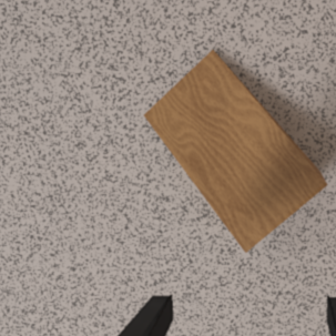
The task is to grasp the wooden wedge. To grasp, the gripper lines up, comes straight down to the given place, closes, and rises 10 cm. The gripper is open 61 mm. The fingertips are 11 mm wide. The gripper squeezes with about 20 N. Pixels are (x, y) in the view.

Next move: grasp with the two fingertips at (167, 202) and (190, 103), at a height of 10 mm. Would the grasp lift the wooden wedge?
No
